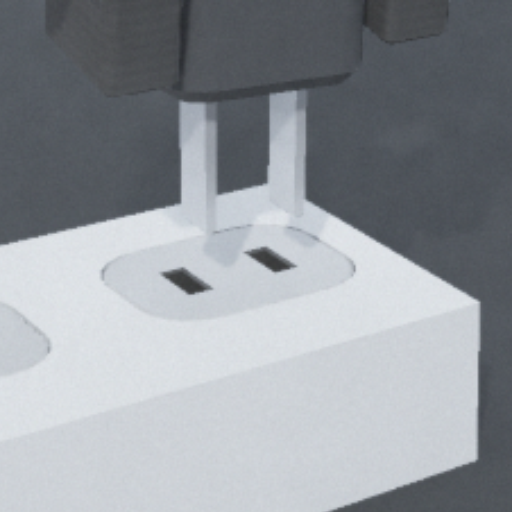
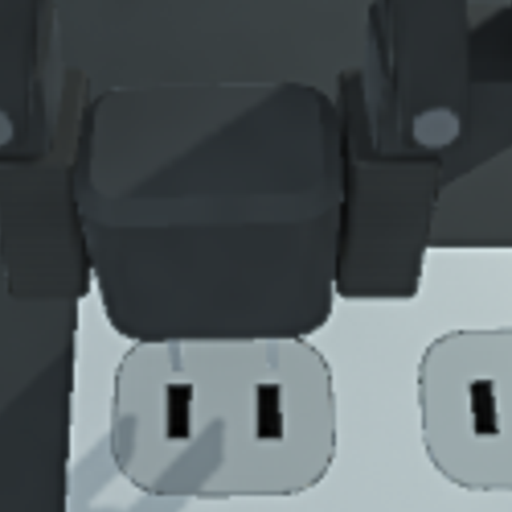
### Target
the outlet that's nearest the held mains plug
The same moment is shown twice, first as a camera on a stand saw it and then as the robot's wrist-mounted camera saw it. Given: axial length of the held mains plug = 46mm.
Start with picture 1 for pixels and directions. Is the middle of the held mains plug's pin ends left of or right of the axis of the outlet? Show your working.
Lower end at (243,217), outlet at (228,270)
Gap along the axis ≈ 9.1 mm
Pushed straight in, it lands at (246,283)
Its miss has a component of 17.1 px right
Scale that way ≈ 7.68 px/mm
Offset = 17.1 / 7.68 = 2.2 mm
Final answer: right

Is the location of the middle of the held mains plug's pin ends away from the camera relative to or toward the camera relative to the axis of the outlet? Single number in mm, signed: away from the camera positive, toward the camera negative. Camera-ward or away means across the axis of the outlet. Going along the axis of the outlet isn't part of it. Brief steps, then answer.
Picture 1: lower end at (243,217), outlet at (228,270)
Picture 2: lower end at (225,351), outlet at (223,411)
Let g be the gap along the axis, d the offset away from picture 1's camera, and s the offset to the right in picture 1
s ≈ 2.2 mm
In picture 1 it looks 6.5 mm out along the axis: 0.92 g + 0.4 d = 6.5
In picture 2 it looks 8.2 mm out along the axis: 0.39 g - 0.82 d + 0.42 s = 8.2
Solving: g = 9.1 mm, d = -4.6 mm
Final answer: -4.6

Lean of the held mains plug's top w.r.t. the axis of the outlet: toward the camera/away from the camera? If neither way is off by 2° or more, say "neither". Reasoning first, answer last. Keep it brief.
Lower end at (243,217)
20 mm back along its center line: (243,62)
If it were straight, that would be at (234,62)
The difference has a component of 0.3 px away from the camera
At about 2.52 px/mm, that's 0.3 / 2.52 = 0.1 mm
Its top leans asin(0.1 / 20) = 0° that way
Final answer: neither

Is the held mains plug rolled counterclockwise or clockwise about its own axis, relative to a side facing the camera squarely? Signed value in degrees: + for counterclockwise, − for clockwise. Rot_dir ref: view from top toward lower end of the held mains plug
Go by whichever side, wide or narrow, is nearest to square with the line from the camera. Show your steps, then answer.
Across its lower end, its midline runs from (193,226) to (291,208)
Square to the camera, that would run from (186,216) to (299,219)
So it's rolled about 30° counterclockwise
Final answer: 30

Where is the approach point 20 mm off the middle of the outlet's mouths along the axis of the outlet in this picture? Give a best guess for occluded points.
(220,123)

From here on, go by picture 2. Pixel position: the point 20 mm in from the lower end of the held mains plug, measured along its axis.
(218,274)

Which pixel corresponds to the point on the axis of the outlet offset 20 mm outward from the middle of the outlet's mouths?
(224,349)

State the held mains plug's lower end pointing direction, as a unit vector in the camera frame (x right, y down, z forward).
[0.05, 0.57, 0.82]

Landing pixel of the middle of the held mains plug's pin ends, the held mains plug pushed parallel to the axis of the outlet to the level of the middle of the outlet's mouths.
(224,379)
